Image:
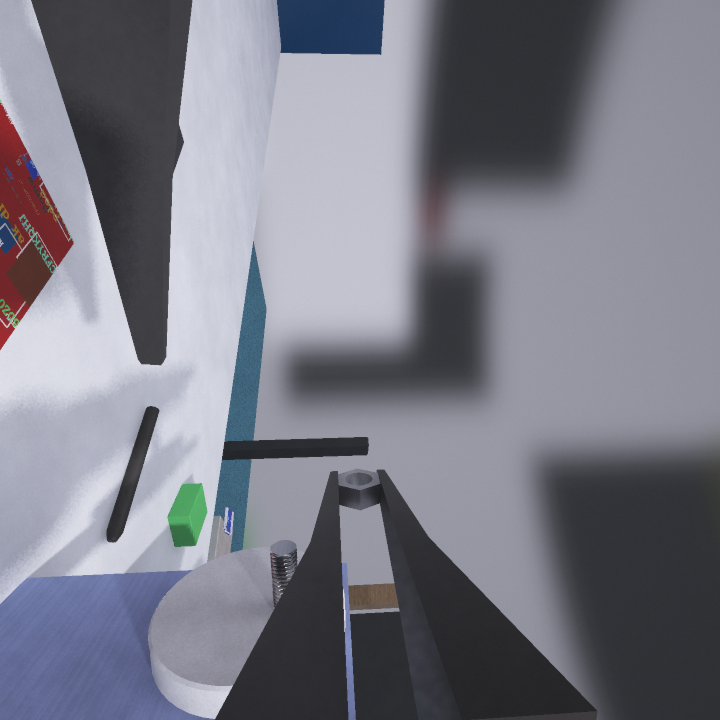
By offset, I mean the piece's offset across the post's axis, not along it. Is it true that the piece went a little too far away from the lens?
Yes
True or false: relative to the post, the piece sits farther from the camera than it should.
True
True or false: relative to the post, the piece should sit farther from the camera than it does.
False
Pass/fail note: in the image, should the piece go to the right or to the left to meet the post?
To the left
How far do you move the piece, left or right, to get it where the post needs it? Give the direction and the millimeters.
23.3 mm left
